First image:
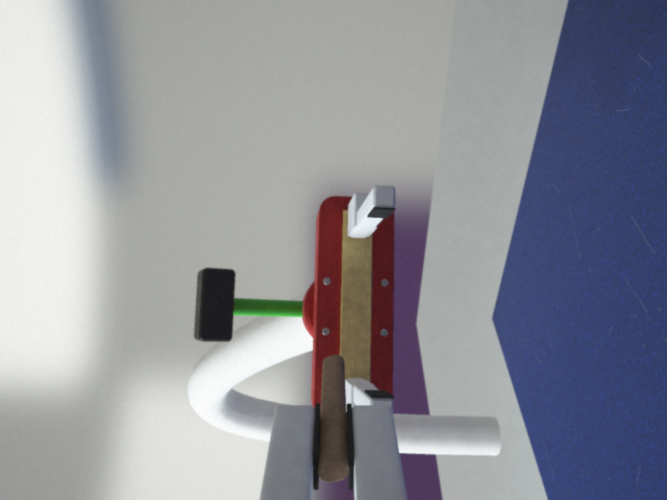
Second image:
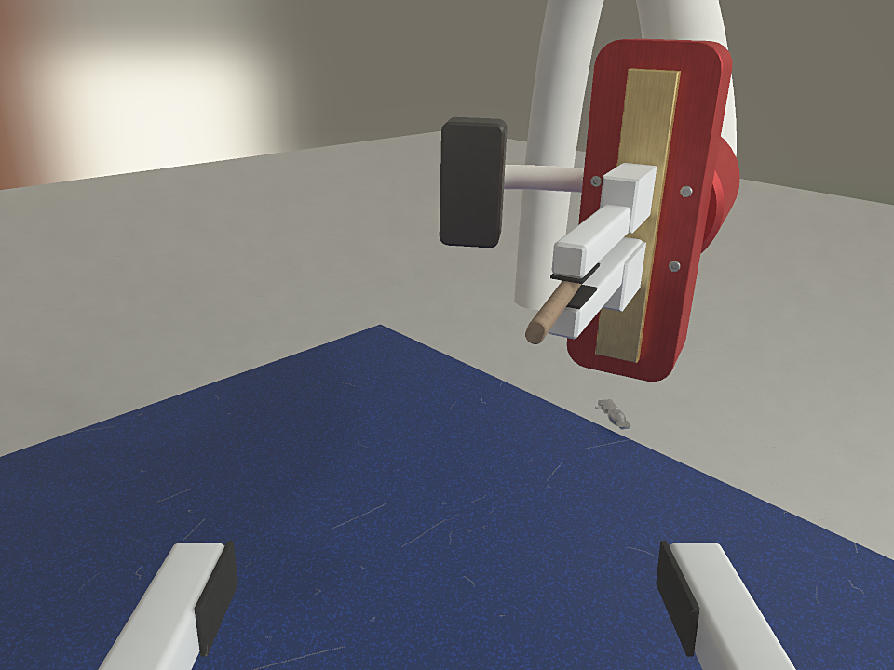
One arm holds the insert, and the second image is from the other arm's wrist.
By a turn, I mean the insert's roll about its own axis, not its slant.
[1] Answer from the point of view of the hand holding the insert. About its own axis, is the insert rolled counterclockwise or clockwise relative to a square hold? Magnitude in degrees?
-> 16 deg counterclockwise

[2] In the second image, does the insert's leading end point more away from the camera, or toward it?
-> toward

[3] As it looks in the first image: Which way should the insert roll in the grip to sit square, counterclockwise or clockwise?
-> clockwise
